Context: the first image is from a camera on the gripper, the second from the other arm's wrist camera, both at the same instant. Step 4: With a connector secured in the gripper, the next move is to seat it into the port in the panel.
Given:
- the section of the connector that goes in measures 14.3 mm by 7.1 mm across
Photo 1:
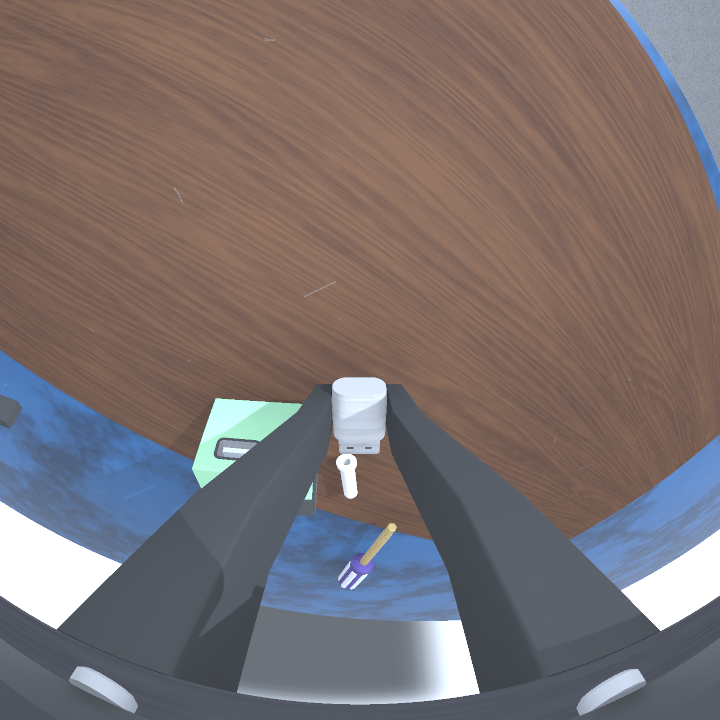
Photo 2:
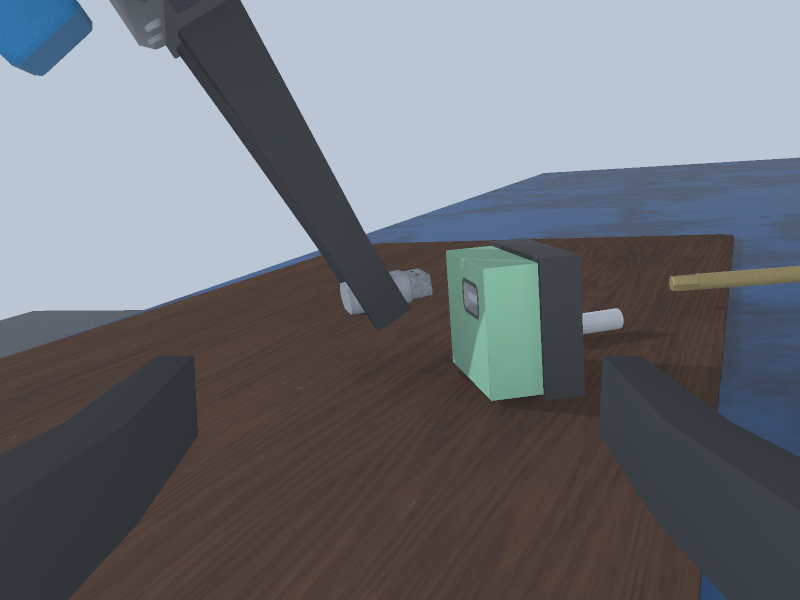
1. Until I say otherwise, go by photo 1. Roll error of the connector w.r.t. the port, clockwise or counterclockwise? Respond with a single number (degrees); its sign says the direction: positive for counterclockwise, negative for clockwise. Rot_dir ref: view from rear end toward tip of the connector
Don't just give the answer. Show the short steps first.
Across its tip, its midline runs from [339, 446] to [379, 446]
Matched to the port, that would run from [339, 447] to [379, 446]
So it's rolled about 2° clockwise
Answer: -2
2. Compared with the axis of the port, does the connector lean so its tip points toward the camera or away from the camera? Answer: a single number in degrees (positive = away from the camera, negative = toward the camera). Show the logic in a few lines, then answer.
If it were straight, the connector would be seen about 38° from end-on
It's seen about 43° from end-on
Its rear end leans 43 - 38 = 5° away from the camera, so its tip points toward the camera
Answer: -5
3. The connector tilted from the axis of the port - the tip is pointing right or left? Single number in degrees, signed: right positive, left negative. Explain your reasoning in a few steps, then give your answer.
Tip at [359, 447]
20 mm back along its center line: [359, 404]
If it were straight, that would be at [364, 409]
The difference has a component of 4.3 px left
At about 3.06 px/mm, that's 4.3 / 3.06 = 1.4 mm
Its rear end leans asin(1.4 / 20) = 4° that way, so its tip points right
Answer: 4
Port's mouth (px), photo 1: [237, 449]
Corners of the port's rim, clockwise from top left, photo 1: [220, 439], [258, 442], [255, 459], [215, 455]
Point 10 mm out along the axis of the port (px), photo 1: [232, 432]
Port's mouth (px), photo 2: [470, 298]
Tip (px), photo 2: [425, 281]
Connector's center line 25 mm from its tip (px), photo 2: [353, 296]
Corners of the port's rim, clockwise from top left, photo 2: [463, 280], [476, 288], [478, 316], [464, 306]
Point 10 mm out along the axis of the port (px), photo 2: [436, 301]
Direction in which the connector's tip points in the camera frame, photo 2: [0.95, -0.21, 0.22]
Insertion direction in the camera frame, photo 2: [0.98, -0.10, 0.16]
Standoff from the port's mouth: 3.8 mm
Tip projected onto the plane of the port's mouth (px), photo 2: [436, 280]
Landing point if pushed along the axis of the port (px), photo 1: [358, 453]
